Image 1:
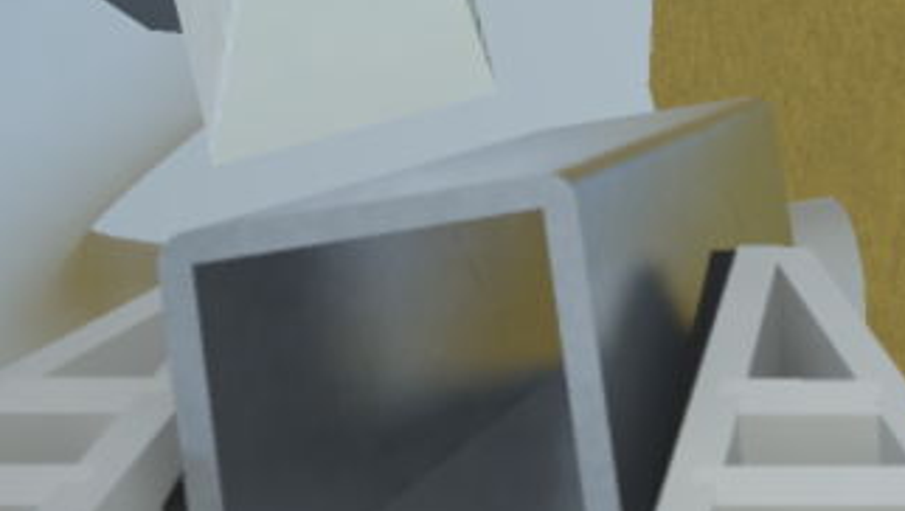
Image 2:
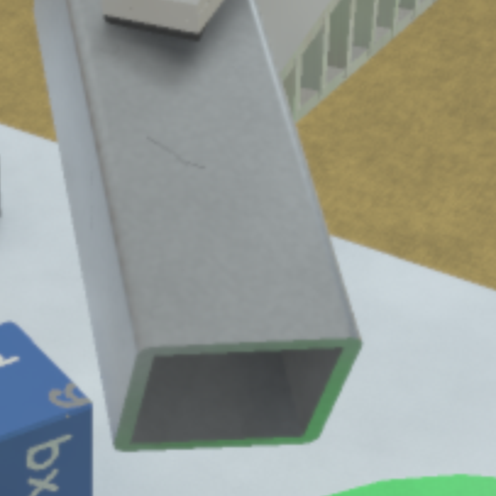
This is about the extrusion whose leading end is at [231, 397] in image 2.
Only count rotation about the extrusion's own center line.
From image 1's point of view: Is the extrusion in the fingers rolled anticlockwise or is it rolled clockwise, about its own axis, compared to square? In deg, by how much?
Anticlockwise, 10 degrees

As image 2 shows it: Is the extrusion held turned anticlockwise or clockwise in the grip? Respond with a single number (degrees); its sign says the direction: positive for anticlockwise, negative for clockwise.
-10

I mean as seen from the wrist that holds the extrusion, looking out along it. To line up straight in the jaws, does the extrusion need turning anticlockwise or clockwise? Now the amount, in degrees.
Clockwise, 10 degrees
